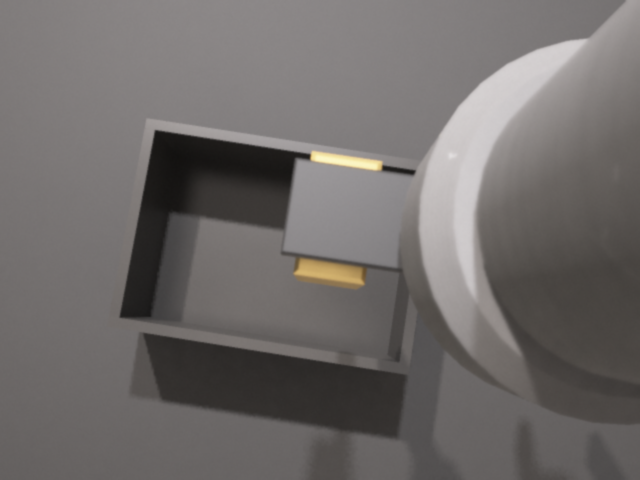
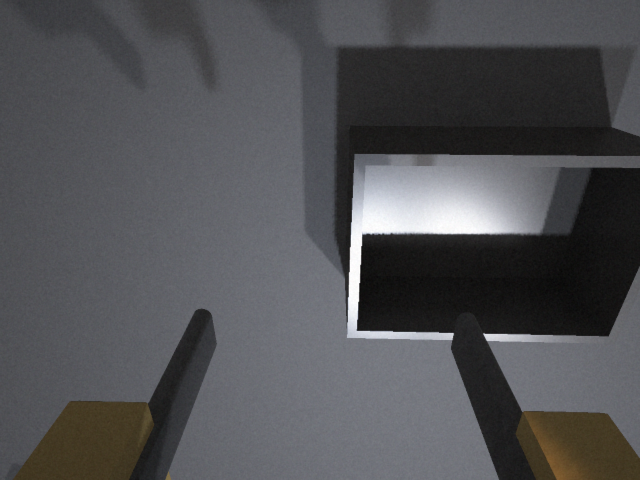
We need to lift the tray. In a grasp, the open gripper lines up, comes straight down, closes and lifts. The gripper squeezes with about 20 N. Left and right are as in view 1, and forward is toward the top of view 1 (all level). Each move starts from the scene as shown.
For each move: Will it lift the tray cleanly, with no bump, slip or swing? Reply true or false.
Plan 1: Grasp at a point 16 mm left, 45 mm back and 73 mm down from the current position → false
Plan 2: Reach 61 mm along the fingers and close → true
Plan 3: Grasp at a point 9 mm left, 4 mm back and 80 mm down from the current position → true
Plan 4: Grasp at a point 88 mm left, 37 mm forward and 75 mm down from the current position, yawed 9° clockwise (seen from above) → true
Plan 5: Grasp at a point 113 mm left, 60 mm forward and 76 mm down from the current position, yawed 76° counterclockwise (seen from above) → false
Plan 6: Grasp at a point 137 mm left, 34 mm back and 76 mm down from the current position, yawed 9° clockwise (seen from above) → false
